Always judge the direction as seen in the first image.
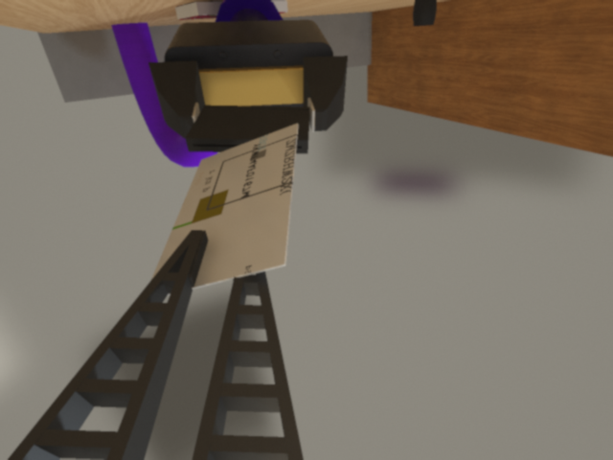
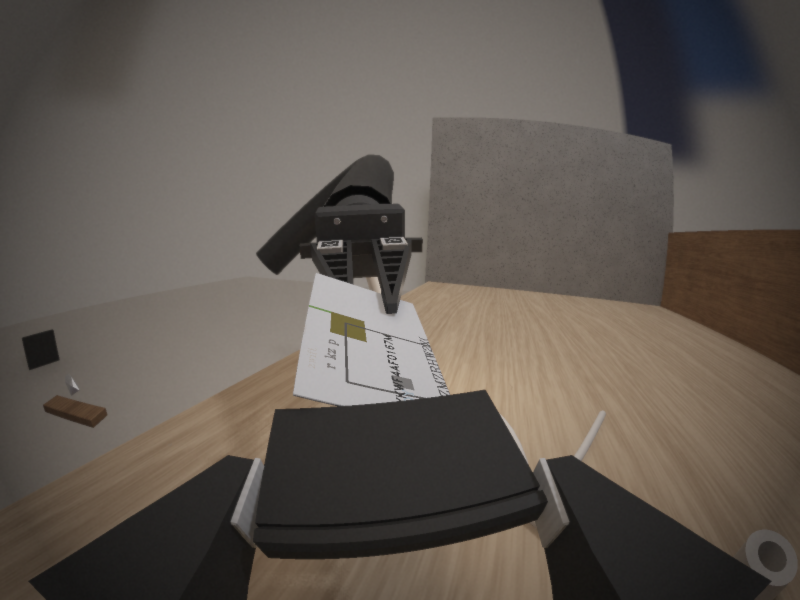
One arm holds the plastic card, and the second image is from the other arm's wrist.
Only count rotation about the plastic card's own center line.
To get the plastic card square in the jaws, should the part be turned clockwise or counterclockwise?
Clockwise

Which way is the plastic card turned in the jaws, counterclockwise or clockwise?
Counterclockwise
